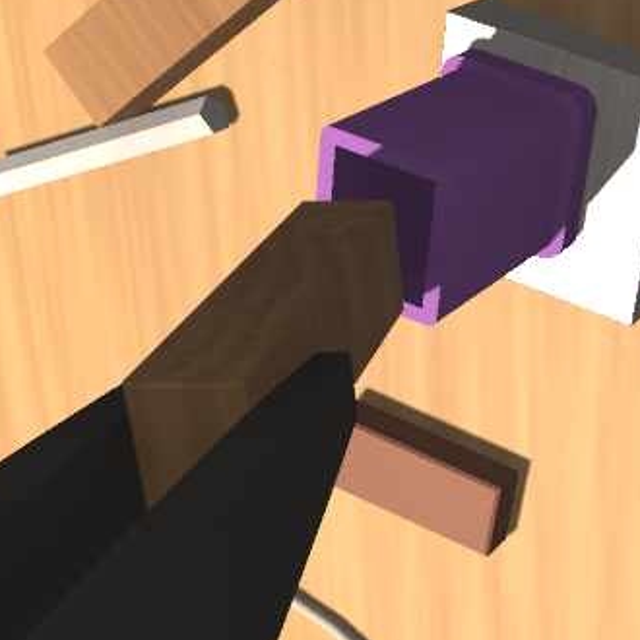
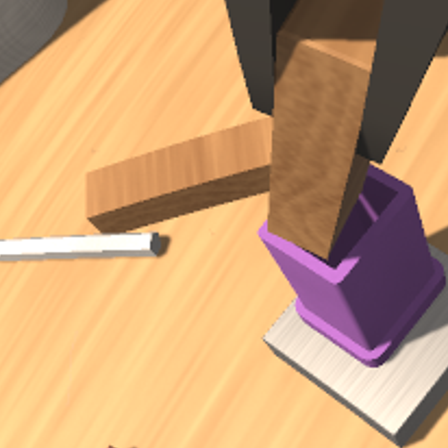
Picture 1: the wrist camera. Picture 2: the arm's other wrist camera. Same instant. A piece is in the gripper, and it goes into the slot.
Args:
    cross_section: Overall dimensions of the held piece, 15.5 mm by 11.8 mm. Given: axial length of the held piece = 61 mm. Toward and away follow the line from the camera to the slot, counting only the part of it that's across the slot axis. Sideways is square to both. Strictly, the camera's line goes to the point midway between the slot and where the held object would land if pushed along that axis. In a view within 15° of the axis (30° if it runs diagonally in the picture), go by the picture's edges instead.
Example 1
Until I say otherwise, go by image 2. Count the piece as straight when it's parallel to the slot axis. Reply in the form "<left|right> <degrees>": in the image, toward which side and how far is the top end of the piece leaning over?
right 15
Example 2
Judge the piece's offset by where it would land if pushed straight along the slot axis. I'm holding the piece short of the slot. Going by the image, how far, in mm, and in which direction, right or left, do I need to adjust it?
3.3 mm, right
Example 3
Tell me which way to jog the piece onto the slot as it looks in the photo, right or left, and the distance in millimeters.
Right, 3.3 millimeters
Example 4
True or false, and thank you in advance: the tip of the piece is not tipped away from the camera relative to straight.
False
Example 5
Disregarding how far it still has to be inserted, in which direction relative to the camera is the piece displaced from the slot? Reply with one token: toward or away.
toward
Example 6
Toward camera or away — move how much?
0.6 mm away from the camera.
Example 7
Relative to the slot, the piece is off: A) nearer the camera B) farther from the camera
A
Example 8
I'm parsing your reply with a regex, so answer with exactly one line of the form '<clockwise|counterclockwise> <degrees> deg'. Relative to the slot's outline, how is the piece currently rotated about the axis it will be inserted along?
counterclockwise 14 deg
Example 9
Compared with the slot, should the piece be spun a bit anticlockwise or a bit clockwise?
clockwise
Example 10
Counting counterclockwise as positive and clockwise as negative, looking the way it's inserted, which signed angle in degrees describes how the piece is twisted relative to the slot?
14°
